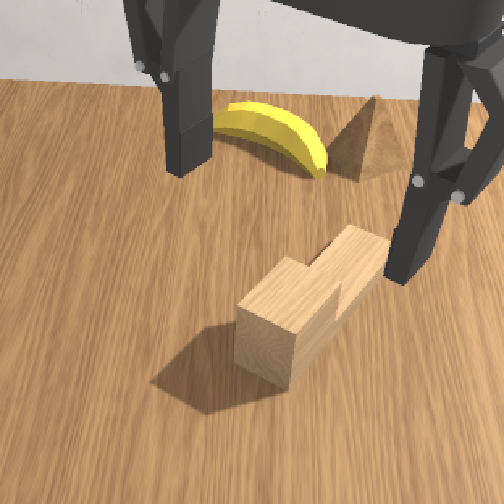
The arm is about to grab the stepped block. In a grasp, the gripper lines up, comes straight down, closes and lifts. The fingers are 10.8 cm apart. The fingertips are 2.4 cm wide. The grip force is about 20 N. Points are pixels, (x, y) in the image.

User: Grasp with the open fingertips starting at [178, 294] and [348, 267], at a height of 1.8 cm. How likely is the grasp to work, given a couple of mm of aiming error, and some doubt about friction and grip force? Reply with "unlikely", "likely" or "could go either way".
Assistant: unlikely
